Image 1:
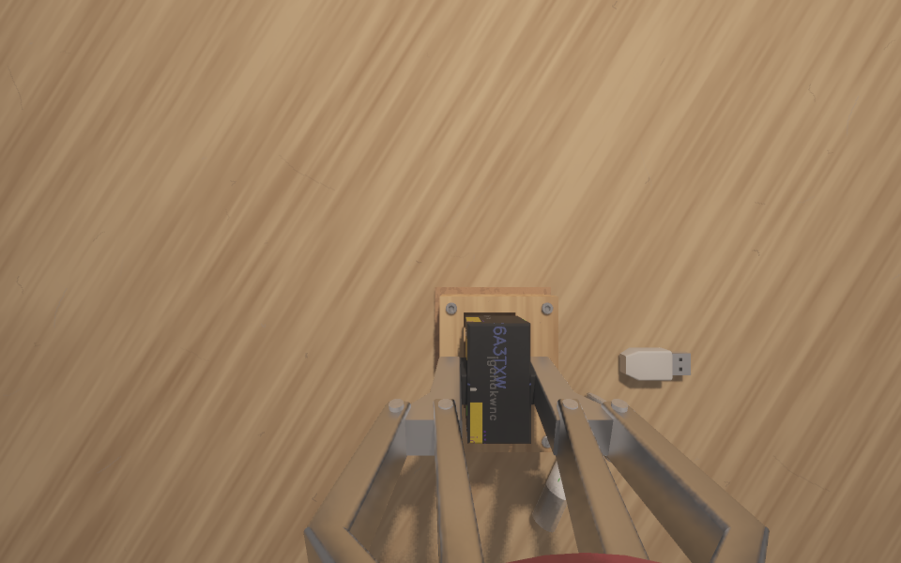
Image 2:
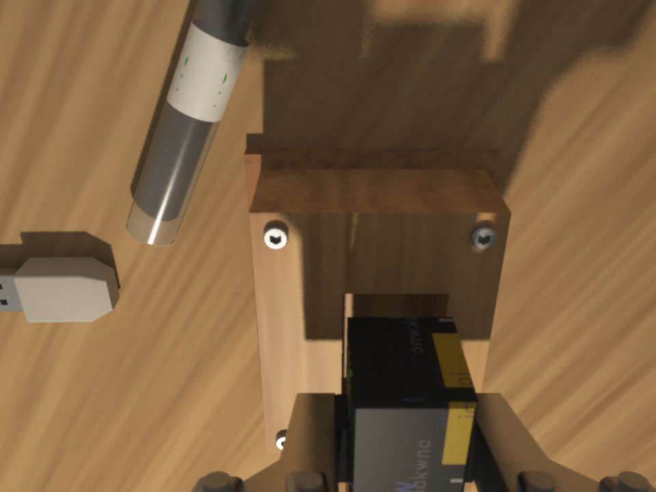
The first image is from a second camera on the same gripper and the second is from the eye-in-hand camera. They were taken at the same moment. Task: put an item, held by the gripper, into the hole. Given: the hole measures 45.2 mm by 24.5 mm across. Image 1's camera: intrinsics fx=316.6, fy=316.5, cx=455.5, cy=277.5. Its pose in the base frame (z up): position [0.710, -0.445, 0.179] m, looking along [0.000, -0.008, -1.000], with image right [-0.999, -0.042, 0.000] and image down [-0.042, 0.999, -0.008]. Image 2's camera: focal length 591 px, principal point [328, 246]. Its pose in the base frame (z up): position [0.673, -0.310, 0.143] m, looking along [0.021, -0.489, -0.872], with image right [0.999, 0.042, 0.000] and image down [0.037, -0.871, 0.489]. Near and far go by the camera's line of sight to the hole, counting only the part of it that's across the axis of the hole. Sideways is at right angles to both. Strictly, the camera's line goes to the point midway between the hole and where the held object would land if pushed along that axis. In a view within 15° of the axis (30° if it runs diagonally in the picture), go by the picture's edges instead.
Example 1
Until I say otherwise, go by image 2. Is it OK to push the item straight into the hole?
Yes. It's lined up and straight, so slide it straight in.

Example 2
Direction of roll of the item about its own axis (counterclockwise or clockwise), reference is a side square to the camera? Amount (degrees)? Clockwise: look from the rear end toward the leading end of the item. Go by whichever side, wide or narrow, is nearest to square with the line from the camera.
clockwise, 9°
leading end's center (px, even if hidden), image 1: [491, 364]
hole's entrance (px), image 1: [489, 360]
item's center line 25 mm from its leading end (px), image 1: [498, 381]
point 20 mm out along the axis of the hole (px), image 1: [494, 372]
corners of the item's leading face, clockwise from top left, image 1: [467, 317], [514, 317], [515, 411], [467, 411]
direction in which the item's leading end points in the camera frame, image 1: [0.00, 0.01, 1.00]
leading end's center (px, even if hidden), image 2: [394, 389]
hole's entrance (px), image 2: [390, 369]
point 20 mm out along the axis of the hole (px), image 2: [399, 429]
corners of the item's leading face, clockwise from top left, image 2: [350, 318], [447, 318], [431, 451], [347, 451]
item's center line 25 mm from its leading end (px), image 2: [406, 476]
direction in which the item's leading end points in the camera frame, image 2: [0.00, -0.49, 0.87]
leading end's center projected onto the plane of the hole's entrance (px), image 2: [391, 369]
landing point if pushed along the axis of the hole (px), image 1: [489, 360]
